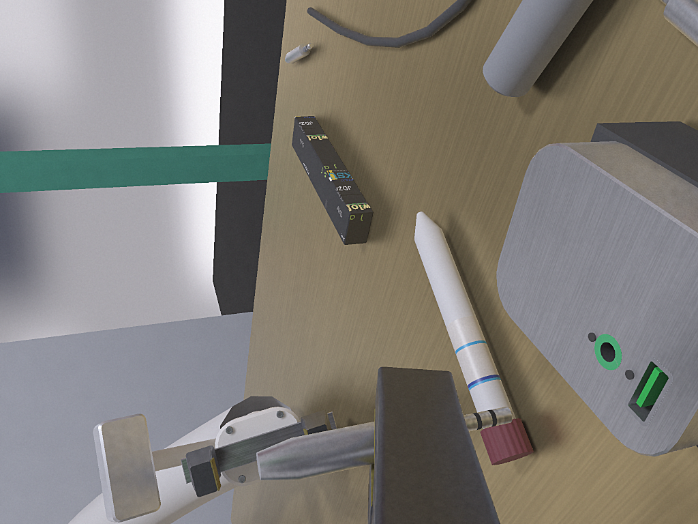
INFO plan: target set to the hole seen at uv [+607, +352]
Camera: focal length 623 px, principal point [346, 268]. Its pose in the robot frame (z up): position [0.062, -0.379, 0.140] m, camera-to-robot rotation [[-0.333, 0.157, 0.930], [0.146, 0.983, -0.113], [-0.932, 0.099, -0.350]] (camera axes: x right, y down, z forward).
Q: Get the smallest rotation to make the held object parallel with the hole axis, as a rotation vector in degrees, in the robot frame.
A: [1, -5, 0]

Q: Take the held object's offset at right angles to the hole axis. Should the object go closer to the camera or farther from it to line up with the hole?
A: Closer

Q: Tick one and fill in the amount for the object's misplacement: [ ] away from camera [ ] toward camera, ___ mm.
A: Away from camera, 14.2 mm

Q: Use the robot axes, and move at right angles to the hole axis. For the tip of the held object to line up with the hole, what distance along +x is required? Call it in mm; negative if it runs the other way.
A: -12.9

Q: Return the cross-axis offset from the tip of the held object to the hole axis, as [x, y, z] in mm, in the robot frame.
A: [-12.9, -10.5, 0.0]

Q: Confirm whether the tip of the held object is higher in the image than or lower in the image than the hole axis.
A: lower

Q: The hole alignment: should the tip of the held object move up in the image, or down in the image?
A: up

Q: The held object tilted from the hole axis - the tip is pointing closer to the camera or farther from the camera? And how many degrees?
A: closer, 5°

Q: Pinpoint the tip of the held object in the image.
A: [510, 414]

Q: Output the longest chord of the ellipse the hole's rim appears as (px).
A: 21 px

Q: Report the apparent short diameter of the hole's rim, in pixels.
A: 14 px

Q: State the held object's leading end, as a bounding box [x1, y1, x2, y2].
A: [507, 408, 513, 419]

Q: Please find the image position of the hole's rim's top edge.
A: [604, 342]

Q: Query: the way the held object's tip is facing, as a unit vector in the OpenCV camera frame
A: [0.96, -0.12, 0.26]

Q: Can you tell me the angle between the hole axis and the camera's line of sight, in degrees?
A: 48°

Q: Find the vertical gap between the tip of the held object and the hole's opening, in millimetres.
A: 17.7 mm

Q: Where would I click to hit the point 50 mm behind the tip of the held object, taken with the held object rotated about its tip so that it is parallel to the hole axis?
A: [287, 462]

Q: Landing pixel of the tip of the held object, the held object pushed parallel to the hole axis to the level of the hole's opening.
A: [575, 400]
